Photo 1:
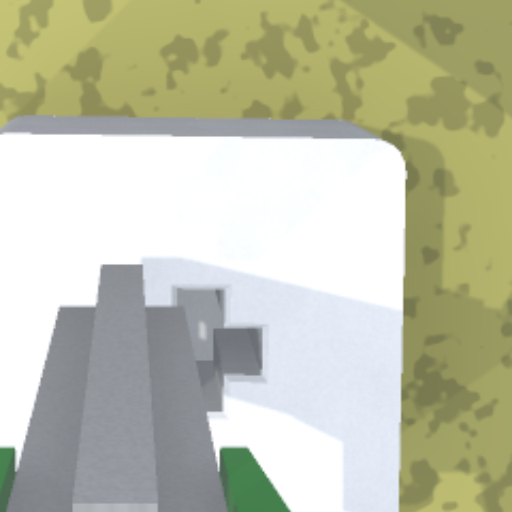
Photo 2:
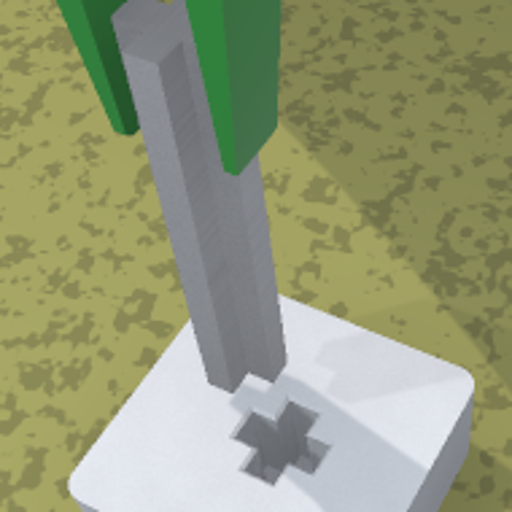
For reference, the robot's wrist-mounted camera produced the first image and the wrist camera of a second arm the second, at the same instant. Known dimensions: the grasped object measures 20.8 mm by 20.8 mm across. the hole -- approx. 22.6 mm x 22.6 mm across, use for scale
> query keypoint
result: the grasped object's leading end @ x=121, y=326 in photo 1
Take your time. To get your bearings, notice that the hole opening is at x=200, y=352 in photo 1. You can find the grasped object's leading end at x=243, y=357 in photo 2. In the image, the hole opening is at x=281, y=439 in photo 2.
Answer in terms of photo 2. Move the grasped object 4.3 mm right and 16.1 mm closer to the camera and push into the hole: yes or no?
Yes. It's already straight, so go ahead.
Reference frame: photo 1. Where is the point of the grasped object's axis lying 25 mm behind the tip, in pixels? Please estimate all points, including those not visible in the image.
x=120, y=372
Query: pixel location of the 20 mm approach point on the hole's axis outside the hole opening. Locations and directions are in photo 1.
x=206, y=391
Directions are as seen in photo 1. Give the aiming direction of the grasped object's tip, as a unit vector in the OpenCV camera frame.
[0.00, 0.00, 1.00]
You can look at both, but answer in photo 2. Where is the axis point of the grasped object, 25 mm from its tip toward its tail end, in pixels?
x=229, y=290
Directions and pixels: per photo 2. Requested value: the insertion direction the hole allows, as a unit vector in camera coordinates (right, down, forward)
[0.03, 0.53, 0.84]
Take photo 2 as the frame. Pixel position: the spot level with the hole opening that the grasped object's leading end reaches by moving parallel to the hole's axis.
x=252, y=391
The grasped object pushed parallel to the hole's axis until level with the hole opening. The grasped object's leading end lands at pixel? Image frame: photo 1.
x=123, y=301
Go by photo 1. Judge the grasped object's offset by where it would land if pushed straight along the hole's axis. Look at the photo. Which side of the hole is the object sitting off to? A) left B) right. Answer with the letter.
A
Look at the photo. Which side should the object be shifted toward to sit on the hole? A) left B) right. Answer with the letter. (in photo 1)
B
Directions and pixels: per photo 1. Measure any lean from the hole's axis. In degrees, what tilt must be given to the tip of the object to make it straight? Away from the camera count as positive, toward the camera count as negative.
-2°
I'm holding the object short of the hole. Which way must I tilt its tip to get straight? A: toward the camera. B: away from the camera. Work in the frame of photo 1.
A
